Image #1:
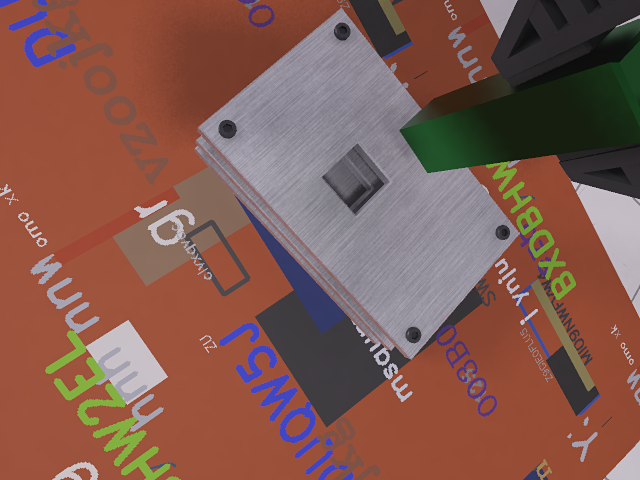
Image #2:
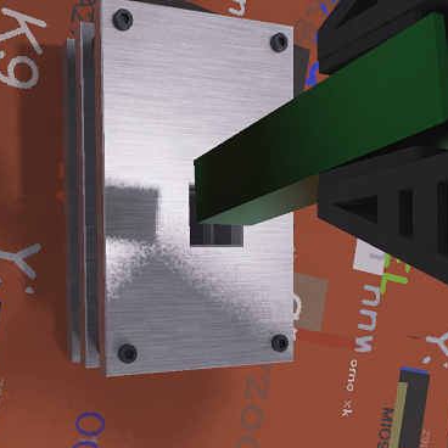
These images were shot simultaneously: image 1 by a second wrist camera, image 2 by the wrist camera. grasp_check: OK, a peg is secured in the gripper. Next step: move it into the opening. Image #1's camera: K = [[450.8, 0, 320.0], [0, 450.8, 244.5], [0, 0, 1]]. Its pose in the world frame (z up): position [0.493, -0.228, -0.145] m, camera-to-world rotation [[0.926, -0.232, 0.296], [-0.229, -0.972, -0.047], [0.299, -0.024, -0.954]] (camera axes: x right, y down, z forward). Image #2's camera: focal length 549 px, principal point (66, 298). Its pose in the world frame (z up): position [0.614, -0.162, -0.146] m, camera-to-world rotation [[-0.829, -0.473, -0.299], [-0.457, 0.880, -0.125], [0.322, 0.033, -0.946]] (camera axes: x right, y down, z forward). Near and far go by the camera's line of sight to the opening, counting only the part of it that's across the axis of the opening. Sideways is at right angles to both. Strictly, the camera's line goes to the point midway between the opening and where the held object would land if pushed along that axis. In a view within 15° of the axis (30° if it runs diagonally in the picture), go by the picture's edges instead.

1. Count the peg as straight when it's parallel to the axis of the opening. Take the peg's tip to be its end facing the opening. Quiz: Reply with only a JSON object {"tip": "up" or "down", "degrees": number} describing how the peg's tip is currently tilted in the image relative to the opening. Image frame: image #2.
{"tip": "down", "degrees": 7}
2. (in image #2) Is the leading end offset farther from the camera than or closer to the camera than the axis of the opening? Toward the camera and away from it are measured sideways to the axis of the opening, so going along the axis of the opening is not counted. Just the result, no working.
Closer
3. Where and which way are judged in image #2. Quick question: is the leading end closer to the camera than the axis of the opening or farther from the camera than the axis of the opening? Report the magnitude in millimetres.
Closer, 13.0 mm
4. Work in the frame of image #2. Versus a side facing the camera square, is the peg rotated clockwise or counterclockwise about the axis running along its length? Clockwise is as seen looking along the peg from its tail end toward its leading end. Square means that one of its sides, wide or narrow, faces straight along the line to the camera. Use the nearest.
Clockwise
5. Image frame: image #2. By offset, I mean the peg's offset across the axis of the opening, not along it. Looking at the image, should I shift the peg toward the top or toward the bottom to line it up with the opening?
Shift it toward the bottom of the image.
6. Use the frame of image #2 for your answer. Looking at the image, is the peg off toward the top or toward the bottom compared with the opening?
It's off toward the top of the image.
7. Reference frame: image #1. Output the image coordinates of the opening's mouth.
(357, 179)
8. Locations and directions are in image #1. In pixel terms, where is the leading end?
(429, 136)
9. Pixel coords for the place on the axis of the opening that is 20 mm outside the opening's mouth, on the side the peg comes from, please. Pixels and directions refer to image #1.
(387, 166)
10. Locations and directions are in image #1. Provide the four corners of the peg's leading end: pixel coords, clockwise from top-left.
(400, 131), (431, 102), (455, 141), (426, 169)
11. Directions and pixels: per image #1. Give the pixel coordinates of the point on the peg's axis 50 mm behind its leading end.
(620, 85)
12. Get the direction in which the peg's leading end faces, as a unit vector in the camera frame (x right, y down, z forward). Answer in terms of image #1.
[-0.38, -0.06, 0.92]
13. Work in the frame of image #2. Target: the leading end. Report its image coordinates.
(220, 194)
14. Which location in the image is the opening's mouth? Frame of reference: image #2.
(216, 214)
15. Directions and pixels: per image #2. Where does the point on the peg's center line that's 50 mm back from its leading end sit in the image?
(441, 91)
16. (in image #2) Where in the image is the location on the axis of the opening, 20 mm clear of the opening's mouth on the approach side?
(267, 205)
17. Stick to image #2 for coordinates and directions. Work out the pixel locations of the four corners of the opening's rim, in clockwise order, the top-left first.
(190, 184), (241, 186), (241, 244), (191, 244)
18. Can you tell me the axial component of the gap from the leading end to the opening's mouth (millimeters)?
21.8 mm
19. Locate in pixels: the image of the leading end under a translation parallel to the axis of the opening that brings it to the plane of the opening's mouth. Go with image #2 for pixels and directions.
(170, 206)
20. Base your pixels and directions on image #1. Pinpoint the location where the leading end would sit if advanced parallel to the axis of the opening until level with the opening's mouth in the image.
(391, 154)
